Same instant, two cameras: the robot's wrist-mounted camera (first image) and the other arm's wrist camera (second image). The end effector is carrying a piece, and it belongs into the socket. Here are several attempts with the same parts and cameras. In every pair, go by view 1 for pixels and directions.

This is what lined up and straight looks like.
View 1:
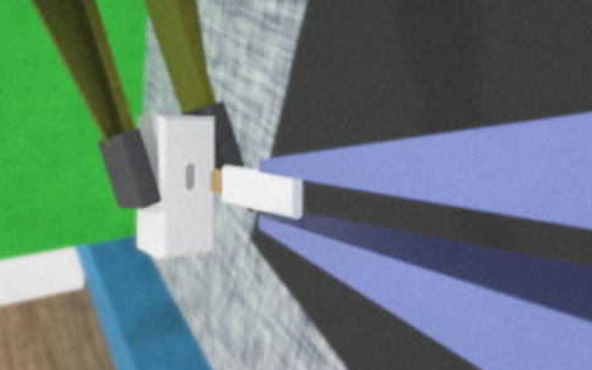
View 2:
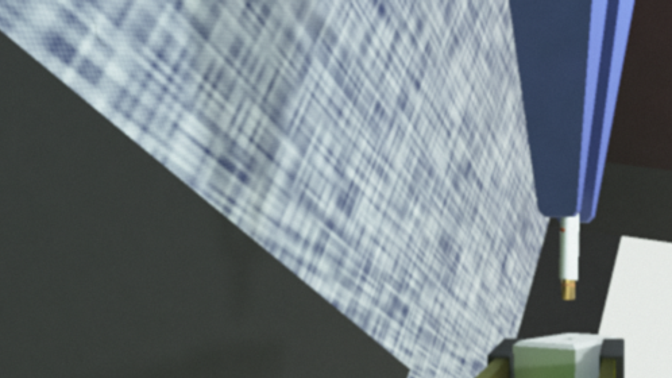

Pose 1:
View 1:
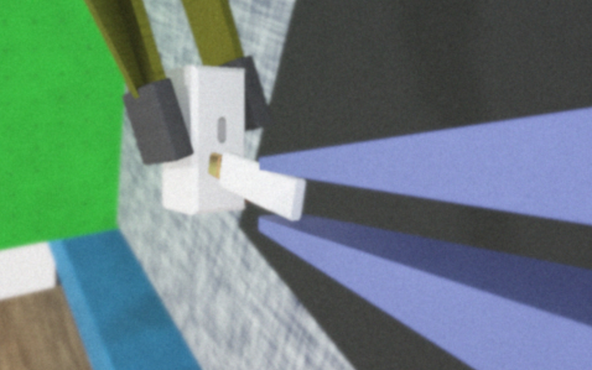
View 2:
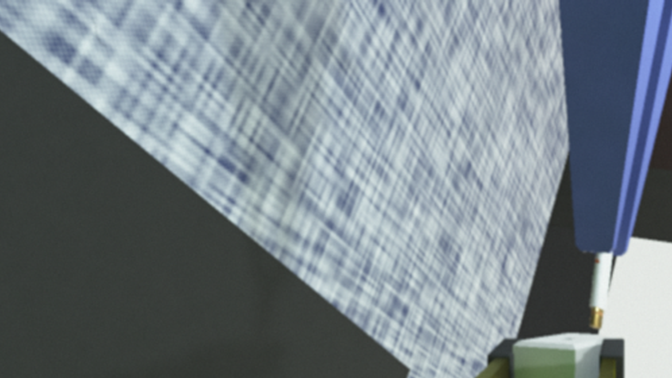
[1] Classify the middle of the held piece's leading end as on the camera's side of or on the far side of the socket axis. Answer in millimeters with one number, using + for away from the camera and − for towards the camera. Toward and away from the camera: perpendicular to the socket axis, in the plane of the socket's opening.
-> -5.4
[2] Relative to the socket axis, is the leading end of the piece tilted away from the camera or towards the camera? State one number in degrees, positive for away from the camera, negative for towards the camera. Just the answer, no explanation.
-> 1
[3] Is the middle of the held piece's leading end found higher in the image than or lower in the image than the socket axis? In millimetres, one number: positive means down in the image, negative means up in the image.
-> 9.3
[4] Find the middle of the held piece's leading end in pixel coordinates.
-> (212,163)
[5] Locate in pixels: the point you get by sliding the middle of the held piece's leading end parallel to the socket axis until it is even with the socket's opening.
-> (205,162)
